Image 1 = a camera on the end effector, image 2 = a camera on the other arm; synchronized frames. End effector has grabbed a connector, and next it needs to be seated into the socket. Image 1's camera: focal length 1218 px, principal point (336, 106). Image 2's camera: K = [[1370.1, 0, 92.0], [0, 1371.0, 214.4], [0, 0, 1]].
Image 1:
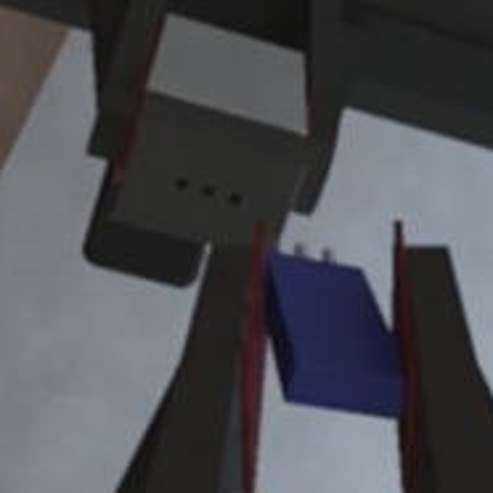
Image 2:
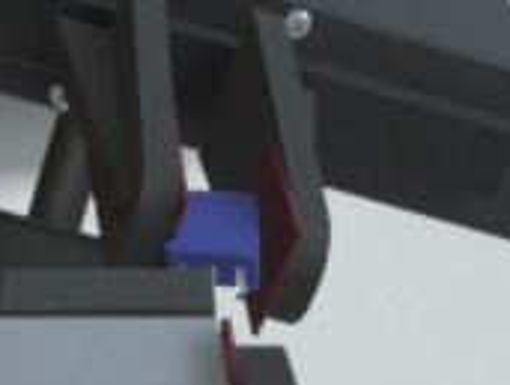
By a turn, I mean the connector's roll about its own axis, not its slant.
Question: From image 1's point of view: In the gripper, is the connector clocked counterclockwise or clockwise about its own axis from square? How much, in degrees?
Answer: 15 deg clockwise
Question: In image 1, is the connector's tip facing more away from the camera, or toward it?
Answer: away
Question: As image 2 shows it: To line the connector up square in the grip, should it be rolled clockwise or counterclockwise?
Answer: clockwise
